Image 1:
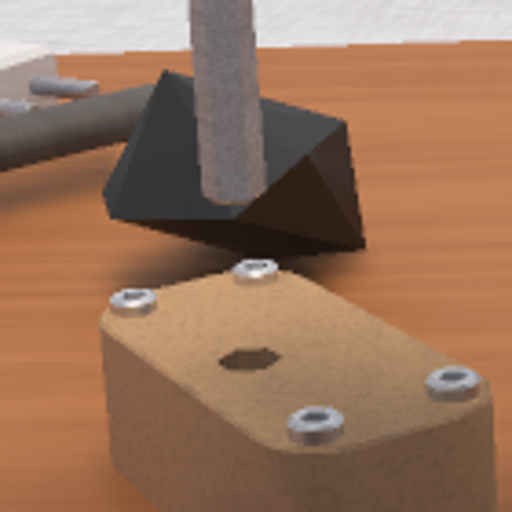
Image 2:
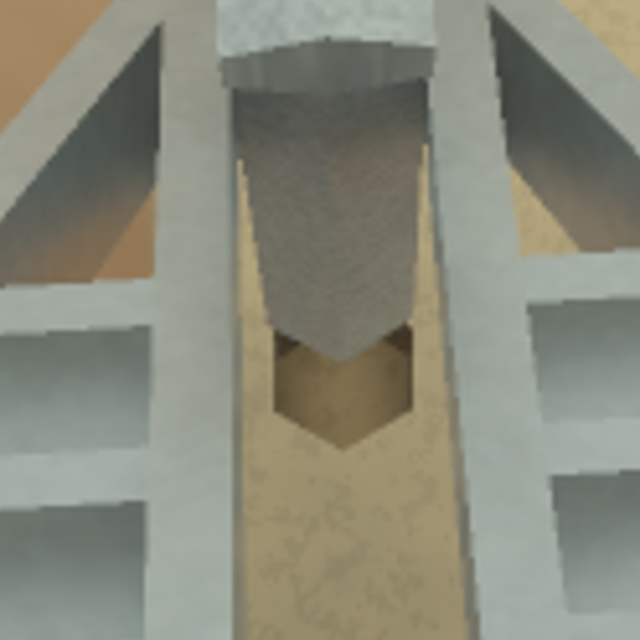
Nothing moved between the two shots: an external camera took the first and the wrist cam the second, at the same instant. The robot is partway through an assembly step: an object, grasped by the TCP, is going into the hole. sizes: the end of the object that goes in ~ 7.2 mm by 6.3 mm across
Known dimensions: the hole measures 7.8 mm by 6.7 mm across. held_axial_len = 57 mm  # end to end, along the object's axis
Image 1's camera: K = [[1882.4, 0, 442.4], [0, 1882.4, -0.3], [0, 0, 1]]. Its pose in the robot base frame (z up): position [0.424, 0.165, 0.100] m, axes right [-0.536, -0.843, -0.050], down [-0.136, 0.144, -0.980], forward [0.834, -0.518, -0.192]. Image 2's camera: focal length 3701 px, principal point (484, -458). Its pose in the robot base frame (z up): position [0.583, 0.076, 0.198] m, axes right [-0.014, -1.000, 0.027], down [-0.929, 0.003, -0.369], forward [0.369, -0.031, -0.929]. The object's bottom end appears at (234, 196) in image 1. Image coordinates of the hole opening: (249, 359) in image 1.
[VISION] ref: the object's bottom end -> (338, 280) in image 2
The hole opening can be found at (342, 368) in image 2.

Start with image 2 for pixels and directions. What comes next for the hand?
Twist the object 2.9 degrees clockwise, as seen from its upper end. Shift the object 0.6 mm toward the bottom of the picture. Then guide it straight in.
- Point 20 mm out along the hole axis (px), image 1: (237, 193)
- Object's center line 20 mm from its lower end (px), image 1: (222, 24)
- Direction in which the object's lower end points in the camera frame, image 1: [0.05, 0.98, 0.19]
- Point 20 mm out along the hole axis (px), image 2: (339, 293)
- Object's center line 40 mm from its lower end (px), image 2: (327, 57)
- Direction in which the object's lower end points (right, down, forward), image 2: [-0.03, 0.37, 0.93]
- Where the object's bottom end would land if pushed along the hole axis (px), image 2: (342, 355)
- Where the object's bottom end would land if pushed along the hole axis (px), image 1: (246, 358)
